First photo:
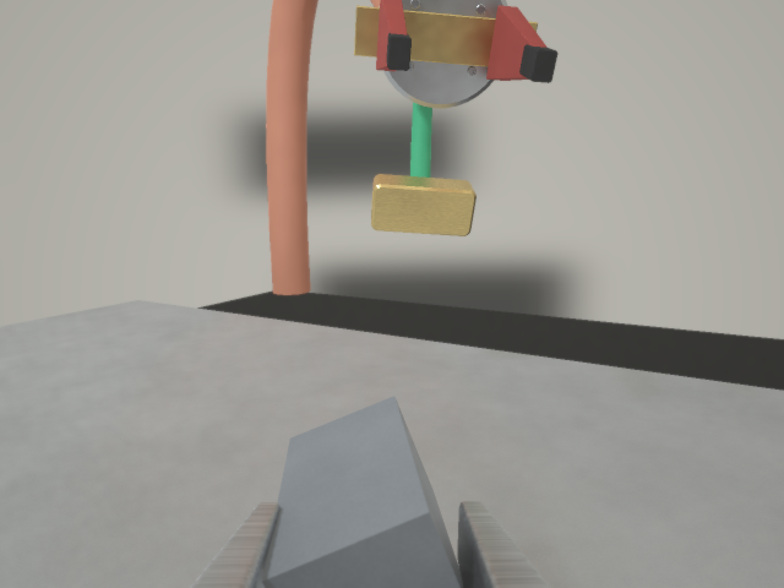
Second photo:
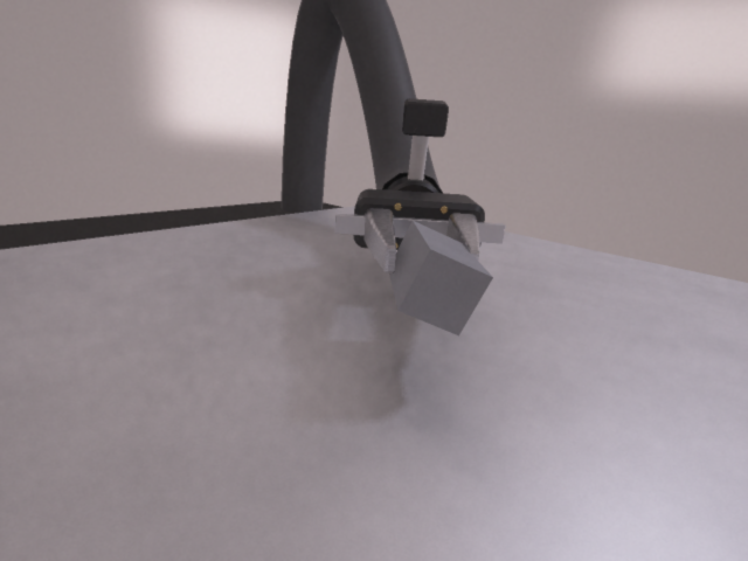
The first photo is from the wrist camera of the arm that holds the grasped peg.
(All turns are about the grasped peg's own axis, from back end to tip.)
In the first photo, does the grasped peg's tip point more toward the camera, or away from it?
away
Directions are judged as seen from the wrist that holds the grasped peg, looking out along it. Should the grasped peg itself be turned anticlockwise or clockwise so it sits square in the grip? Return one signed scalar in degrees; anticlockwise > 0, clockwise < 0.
-21.8
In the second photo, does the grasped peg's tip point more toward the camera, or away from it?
toward
